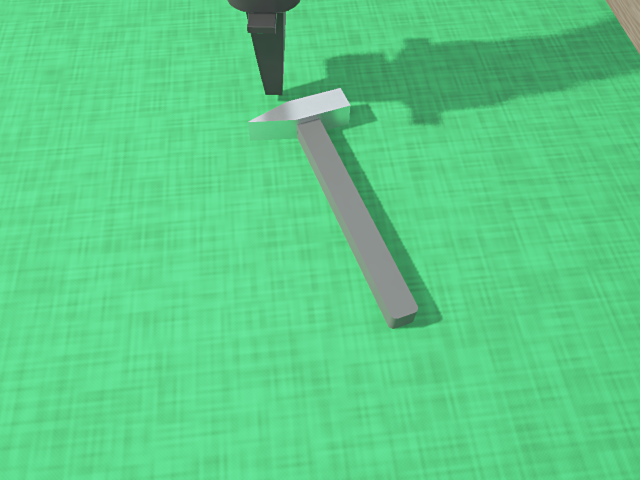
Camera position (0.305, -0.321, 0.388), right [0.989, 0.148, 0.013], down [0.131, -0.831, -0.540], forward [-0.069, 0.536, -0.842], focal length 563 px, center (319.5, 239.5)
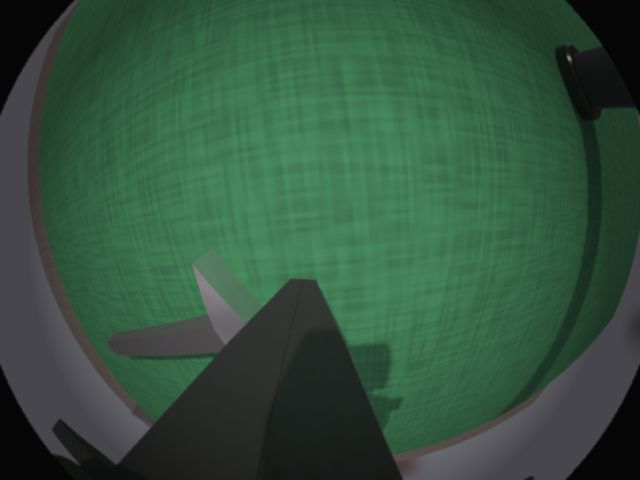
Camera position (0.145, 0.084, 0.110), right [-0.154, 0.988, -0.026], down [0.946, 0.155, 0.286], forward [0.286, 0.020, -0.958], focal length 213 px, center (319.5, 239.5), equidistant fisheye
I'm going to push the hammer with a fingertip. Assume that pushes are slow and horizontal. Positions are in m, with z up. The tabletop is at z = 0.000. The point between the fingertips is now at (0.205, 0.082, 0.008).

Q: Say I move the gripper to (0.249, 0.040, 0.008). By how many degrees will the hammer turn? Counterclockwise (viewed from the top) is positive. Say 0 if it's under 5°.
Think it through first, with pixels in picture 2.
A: The push goes from (303, 290) to (235, 332).
In picture 2, it goes mostly left.
The center of mass is at (230, 335).
The push's line passes through the center of mass.
Pushing left, through the center of mass, slides it with almost no turn.
Answer: 0
